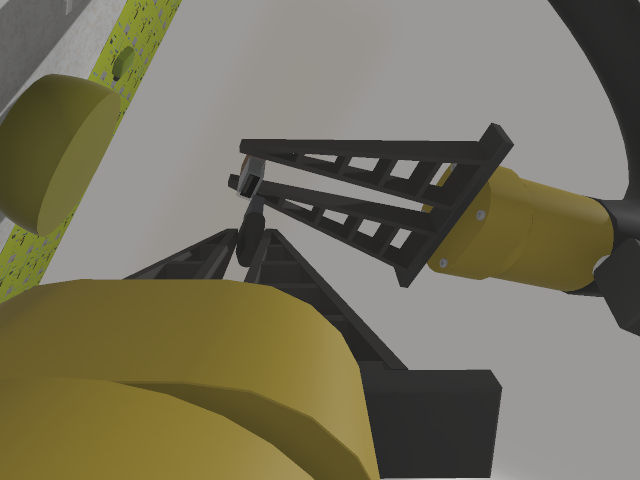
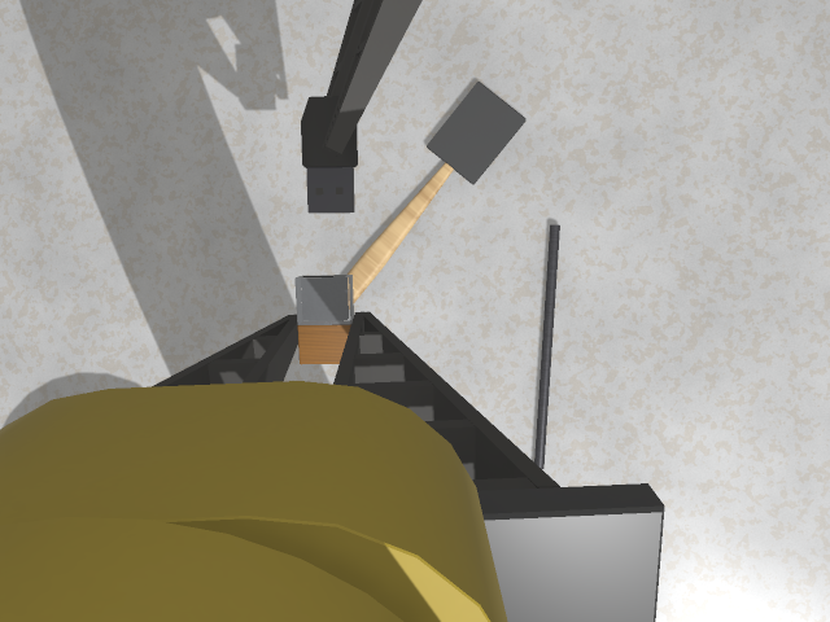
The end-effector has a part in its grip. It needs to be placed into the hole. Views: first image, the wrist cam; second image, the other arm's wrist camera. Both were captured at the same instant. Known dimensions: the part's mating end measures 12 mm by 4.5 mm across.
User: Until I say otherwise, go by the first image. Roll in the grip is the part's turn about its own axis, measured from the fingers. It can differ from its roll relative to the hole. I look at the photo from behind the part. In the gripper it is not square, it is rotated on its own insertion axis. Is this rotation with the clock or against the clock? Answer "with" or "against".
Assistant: with
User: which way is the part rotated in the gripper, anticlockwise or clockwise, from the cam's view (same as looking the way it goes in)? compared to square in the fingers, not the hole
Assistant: clockwise
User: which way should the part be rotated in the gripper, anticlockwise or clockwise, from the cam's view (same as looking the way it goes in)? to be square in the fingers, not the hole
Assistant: anticlockwise
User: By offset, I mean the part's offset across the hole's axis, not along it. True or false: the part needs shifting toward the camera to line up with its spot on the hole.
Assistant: False
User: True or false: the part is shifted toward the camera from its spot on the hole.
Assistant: True
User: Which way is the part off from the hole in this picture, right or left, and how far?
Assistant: Right, 3 mm
